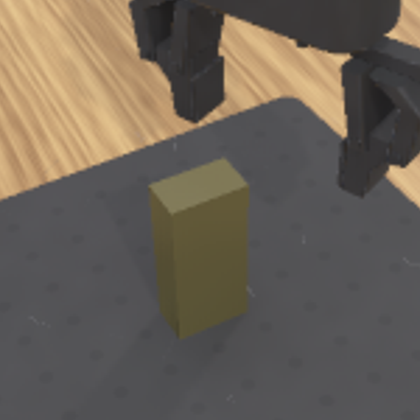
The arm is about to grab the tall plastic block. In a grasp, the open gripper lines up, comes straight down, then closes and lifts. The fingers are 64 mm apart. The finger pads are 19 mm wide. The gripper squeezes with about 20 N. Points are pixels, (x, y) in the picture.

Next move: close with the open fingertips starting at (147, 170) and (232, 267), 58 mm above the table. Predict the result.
It's held firmly, and lifts cleanly.
